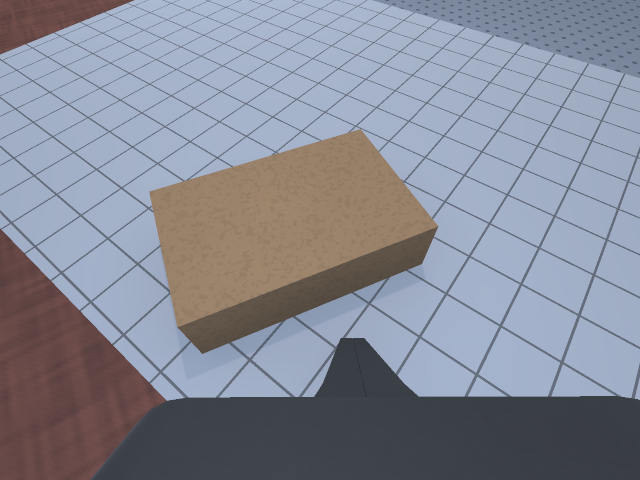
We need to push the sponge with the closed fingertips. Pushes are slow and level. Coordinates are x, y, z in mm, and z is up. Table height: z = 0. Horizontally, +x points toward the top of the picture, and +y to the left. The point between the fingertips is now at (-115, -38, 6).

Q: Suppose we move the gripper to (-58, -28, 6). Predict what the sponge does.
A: It slides, and turns counterclockwise by about 25° (seen from above).
